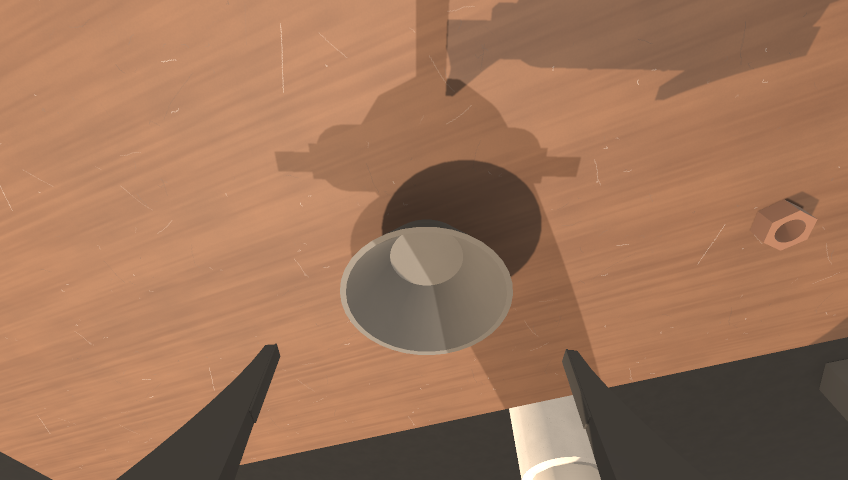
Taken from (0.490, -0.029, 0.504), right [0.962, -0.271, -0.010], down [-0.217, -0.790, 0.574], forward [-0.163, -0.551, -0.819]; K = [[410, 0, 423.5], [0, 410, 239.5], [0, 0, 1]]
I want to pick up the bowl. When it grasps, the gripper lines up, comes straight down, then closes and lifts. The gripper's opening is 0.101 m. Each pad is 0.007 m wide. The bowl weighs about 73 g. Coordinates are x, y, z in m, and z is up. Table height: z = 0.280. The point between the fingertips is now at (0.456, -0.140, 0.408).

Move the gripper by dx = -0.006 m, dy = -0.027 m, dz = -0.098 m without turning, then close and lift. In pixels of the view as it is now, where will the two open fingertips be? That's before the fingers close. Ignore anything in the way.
(340, 249) and (512, 252)

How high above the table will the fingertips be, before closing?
0.030 m

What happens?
It's held firmly, and lifts cleanly.

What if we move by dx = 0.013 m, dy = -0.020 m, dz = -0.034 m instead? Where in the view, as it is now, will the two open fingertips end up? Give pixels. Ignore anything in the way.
(348, 313) and (575, 317)

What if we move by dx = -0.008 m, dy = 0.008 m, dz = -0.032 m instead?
(274, 277) and (520, 282)

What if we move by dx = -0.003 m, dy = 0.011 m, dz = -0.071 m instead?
(306, 219) and (516, 223)

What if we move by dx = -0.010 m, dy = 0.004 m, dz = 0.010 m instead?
(236, 370) and (540, 376)

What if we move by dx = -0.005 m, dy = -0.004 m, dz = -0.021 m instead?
(288, 317) and (537, 321)

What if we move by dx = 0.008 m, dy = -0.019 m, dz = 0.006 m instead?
(319, 392) and (595, 397)

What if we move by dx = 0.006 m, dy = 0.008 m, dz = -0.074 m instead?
(328, 218) and (535, 222)

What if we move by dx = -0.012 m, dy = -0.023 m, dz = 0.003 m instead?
(276, 399) and (539, 404)
